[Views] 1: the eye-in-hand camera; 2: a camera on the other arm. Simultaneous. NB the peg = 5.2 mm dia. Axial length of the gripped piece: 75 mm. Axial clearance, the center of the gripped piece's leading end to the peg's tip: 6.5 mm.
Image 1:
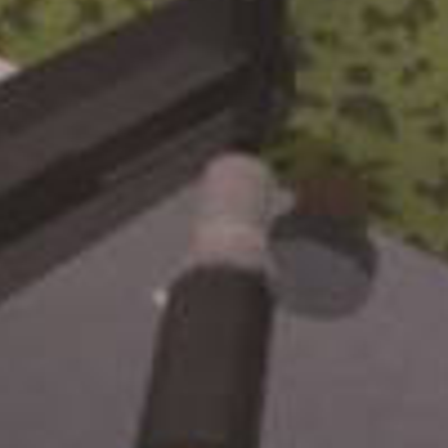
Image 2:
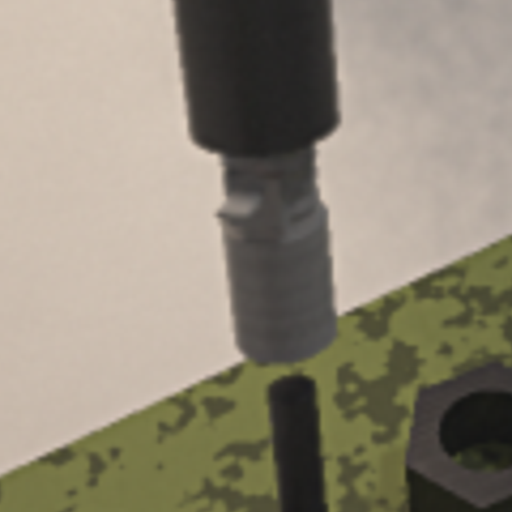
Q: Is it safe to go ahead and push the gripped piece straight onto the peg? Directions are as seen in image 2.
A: Yes. It's lined up and straight, so push it straight on.

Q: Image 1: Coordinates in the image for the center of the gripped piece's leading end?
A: [240, 180]

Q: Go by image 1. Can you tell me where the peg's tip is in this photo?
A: [244, 151]

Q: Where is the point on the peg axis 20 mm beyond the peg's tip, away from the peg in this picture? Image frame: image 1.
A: [229, 246]

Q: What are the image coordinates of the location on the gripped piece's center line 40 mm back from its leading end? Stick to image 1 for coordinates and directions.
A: [204, 406]

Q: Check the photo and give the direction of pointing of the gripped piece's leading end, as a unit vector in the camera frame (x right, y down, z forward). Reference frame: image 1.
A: [0.00, -0.56, 0.83]

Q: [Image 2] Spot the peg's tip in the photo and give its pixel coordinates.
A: [291, 388]

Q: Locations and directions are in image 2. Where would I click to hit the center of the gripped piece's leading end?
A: [286, 336]

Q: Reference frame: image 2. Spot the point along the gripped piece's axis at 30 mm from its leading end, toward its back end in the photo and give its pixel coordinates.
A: [259, 62]

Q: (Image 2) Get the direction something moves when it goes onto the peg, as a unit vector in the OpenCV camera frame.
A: [0.01, 0.92, 0.38]

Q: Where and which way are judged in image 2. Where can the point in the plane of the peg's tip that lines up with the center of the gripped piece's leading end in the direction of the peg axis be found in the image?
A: [291, 388]

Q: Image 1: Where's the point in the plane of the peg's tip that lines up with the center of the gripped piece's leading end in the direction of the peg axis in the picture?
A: [244, 151]
